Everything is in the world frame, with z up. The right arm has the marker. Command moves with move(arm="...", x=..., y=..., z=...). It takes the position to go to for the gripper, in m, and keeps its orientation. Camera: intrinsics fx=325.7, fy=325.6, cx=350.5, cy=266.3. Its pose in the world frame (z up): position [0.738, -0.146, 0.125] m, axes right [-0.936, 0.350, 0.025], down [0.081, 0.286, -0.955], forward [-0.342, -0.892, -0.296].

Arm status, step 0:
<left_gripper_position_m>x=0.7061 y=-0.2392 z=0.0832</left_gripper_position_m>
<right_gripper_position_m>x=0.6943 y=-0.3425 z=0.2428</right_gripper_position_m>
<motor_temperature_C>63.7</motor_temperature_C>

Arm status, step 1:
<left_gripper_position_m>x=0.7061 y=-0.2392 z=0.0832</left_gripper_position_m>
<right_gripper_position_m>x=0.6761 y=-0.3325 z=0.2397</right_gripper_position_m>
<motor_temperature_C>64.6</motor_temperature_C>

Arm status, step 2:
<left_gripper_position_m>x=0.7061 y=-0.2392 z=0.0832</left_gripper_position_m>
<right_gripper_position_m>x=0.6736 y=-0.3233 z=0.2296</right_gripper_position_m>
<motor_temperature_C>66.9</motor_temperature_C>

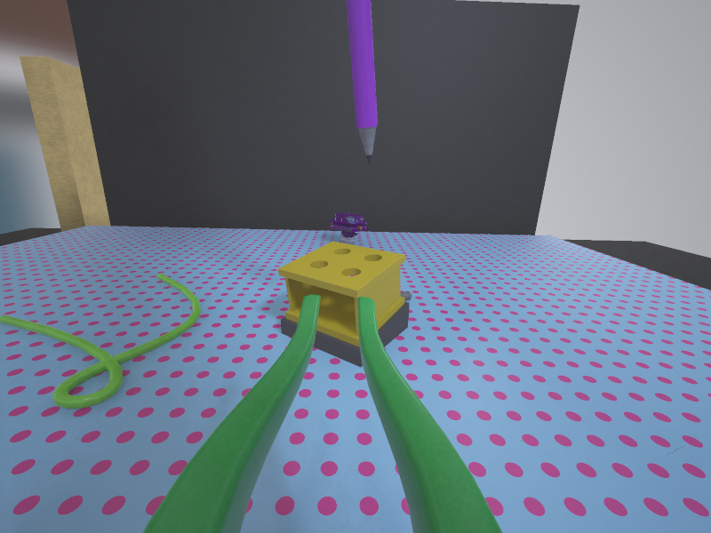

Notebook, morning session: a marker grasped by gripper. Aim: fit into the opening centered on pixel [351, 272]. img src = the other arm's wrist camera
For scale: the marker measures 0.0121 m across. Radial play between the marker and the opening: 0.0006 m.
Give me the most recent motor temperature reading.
66.9 C
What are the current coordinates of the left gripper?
x=0.7061 y=-0.2392 z=0.0832
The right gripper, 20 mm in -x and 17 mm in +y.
move(arm="right", x=0.6536, y=-0.3063, z=0.2296)
